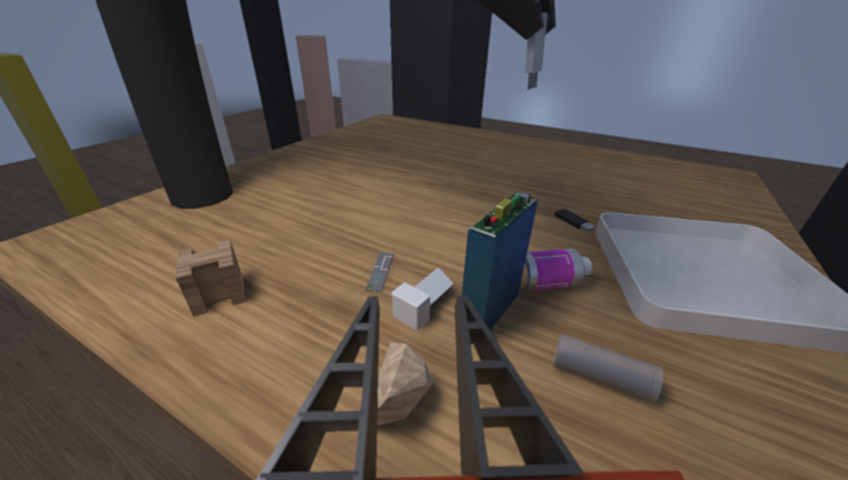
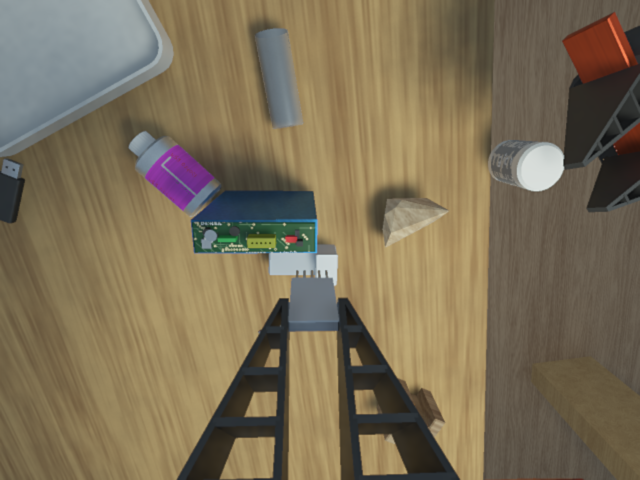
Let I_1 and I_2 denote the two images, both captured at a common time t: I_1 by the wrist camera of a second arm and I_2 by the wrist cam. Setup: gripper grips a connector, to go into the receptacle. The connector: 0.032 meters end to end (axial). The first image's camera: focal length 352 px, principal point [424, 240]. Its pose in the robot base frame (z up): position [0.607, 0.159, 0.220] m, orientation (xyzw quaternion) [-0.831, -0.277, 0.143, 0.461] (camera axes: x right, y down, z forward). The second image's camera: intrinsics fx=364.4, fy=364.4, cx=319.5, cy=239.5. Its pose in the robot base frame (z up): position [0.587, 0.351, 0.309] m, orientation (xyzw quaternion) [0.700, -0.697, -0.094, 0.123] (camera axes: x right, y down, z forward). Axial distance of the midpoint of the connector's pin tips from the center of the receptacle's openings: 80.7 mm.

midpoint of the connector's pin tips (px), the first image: [532, 88]
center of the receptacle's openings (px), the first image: [504, 202]
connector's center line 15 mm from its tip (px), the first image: [535, 55]
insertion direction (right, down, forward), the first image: [-0.02, 0.85, 0.53]
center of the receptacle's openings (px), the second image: [261, 243]
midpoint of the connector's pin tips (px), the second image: [311, 271]
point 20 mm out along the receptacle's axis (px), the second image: [256, 255]
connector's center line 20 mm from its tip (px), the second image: [312, 301]
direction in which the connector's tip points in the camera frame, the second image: [-0.04, -0.39, 0.92]
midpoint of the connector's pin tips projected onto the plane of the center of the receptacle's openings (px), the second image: [309, 215]
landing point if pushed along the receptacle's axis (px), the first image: [508, 225]
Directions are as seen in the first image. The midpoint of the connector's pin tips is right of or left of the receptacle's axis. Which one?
right
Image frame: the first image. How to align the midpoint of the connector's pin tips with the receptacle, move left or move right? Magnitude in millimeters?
5 mm left
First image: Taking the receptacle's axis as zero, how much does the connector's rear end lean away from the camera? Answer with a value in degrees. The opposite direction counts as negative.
2
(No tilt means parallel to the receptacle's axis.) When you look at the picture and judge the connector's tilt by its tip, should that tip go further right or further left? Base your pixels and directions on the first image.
The tip should go further left.
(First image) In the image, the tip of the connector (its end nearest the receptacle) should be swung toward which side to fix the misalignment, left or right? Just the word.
left
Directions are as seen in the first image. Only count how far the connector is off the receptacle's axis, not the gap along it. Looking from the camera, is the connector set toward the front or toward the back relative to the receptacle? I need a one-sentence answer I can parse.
It is set toward the front.
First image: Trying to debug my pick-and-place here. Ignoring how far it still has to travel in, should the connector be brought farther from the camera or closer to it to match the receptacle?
Farther
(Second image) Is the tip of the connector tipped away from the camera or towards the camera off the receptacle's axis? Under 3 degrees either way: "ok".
towards
